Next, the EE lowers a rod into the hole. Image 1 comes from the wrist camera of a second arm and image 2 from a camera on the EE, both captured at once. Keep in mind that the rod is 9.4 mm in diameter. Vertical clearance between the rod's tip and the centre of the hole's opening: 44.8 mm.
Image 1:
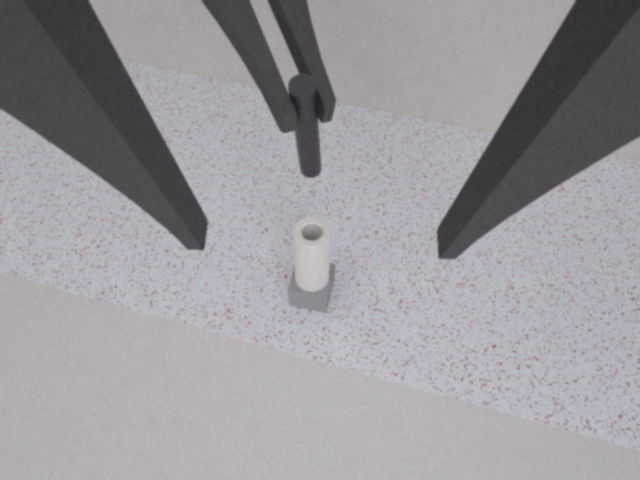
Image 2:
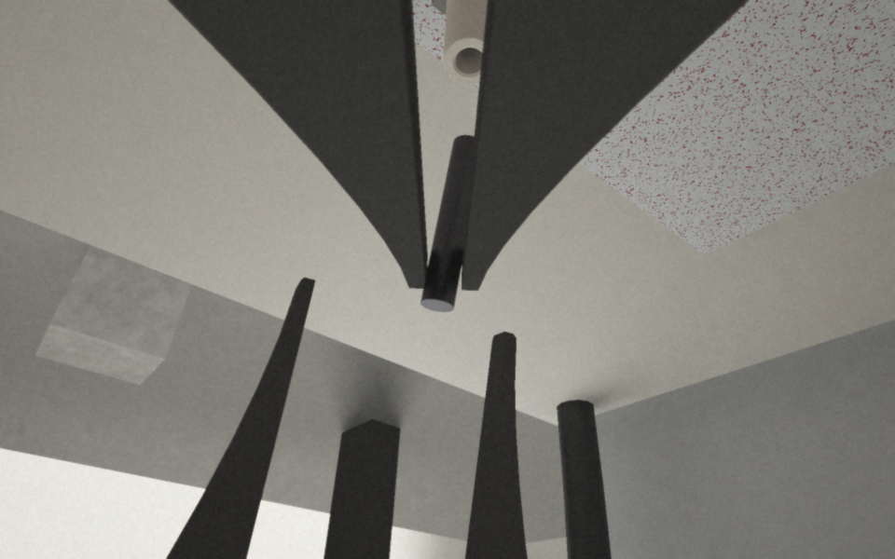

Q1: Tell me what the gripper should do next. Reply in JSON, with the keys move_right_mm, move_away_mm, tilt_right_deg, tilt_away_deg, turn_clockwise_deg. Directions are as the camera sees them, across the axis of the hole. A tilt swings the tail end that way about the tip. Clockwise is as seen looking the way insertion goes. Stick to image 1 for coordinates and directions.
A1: {"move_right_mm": 0.5, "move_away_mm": -0.4, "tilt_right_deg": 3, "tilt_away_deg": 14, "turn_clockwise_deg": 0}
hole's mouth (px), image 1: [312, 231]
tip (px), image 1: [310, 168]
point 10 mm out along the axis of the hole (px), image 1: [312, 218]
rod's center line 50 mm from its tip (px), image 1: [302, 94]
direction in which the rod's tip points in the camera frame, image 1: [0.04, 0.36, 0.93]
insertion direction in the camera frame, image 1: [-0.01, 0.57, 0.82]
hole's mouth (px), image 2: [469, 62]
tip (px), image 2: [467, 144]
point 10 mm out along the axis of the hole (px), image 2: [469, 79]
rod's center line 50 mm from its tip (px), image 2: [440, 290]
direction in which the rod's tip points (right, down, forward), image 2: [0.17, -0.90, 0.39]
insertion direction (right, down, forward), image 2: [0.04, -0.81, 0.58]
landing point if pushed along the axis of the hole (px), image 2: [469, 61]
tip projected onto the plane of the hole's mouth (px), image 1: [311, 230]
